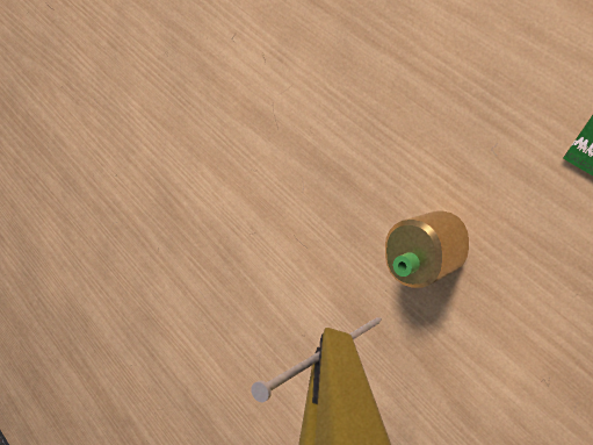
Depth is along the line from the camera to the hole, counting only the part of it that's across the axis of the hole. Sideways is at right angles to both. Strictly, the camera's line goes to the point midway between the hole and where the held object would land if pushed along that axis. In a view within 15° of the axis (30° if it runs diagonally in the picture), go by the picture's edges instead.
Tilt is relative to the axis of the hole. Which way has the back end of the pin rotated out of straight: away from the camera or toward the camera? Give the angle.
Toward the camera, 9°
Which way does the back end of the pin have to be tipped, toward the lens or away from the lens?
Away from the lens
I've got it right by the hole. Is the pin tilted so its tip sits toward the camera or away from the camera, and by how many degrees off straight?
Tip away from the camera, 9°
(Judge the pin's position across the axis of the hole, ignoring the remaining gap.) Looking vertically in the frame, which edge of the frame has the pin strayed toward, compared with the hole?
The bottom edge
